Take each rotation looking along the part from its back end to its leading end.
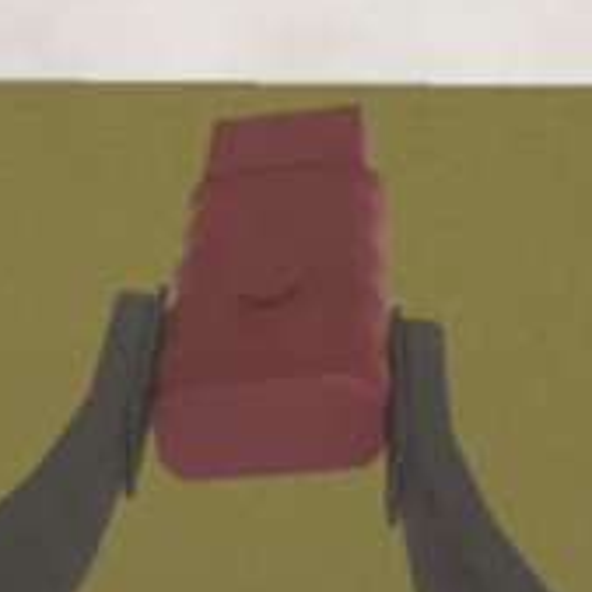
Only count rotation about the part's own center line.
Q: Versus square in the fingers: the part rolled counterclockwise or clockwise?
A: Counterclockwise
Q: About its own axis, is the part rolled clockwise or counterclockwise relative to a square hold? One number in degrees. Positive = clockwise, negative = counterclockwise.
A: -12
